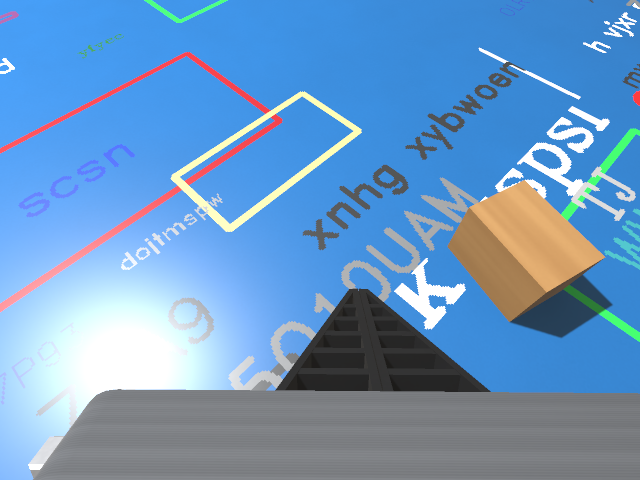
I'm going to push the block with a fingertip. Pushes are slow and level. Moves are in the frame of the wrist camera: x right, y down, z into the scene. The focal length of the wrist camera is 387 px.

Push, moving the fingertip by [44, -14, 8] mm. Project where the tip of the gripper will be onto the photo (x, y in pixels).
[502, 256]

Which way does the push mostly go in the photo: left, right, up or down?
right

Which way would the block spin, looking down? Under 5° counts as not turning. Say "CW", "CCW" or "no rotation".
no rotation

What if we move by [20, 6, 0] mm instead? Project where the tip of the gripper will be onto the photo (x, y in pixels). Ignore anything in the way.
[430, 331]

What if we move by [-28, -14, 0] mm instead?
[254, 256]

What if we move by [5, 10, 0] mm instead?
[377, 342]

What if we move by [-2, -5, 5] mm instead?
[349, 287]

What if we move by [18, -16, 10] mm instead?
[414, 249]

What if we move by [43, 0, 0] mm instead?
[515, 308]
